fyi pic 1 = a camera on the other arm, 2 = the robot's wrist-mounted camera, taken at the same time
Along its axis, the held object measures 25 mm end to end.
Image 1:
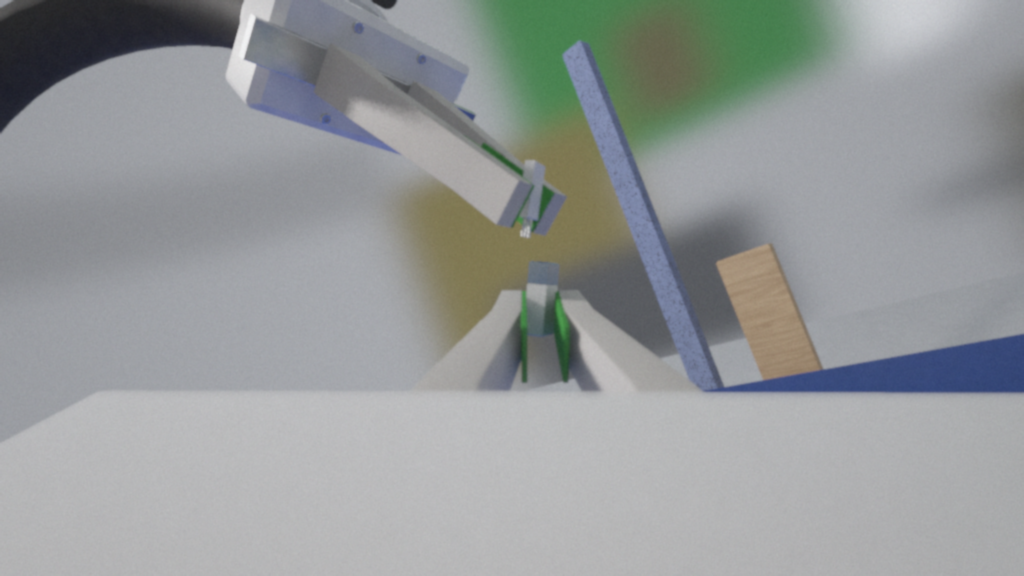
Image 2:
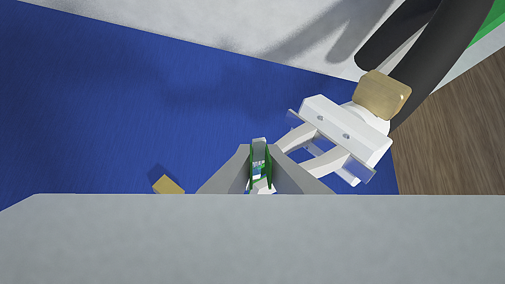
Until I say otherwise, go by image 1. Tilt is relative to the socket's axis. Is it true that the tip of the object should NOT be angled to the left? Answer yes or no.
yes
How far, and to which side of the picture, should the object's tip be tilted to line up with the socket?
3.1° to the right
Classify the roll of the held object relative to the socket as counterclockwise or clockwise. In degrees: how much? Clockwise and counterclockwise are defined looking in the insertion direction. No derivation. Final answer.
Clockwise, 3.2°
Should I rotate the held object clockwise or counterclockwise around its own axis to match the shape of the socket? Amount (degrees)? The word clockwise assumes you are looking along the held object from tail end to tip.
Counterclockwise, 3.2°
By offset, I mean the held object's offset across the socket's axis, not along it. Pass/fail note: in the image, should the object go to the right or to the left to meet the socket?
To the right
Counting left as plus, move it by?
-7 mm
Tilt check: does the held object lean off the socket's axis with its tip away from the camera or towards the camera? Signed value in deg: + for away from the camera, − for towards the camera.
1.8
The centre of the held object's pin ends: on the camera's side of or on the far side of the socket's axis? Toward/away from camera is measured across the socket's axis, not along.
Far side
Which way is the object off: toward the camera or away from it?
Away from the camera, 2 mm.
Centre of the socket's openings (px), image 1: [544, 262]
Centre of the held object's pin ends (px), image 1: [525, 236]
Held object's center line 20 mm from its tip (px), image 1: [533, 177]
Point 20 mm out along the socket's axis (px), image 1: [549, 202]
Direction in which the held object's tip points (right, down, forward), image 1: [-0.13, 0.99, 0.06]
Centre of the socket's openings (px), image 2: [252, 166]
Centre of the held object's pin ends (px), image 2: [257, 166]
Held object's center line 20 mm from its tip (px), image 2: [258, 144]
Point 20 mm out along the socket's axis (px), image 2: [253, 147]
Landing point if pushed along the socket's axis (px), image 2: [256, 173]
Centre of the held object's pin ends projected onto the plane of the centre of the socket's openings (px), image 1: [523, 260]
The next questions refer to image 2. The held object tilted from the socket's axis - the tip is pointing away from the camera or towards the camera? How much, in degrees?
Towards, 3.5°
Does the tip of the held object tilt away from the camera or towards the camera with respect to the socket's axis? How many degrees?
Towards, 3.5°
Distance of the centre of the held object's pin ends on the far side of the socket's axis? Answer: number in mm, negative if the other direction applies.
-6
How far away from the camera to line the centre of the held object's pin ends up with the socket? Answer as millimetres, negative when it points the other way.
6
